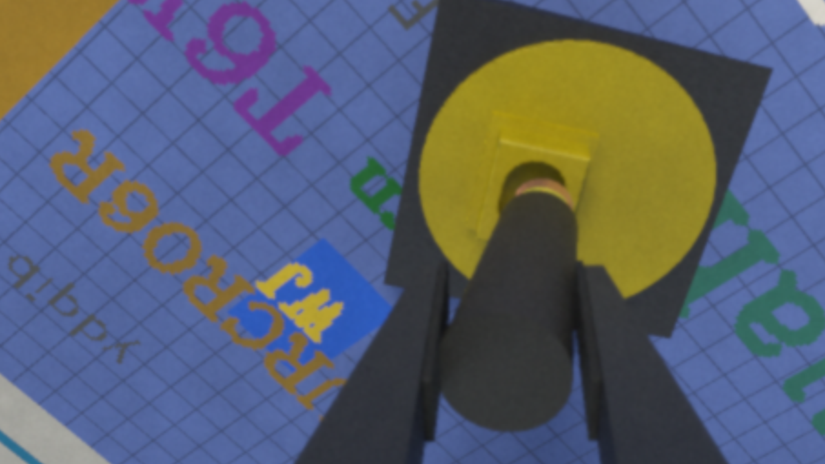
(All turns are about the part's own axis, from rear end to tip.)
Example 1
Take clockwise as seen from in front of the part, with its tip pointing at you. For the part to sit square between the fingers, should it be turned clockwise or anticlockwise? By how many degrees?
9 degrees clockwise

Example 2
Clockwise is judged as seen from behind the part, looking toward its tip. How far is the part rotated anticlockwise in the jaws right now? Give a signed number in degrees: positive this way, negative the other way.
-9
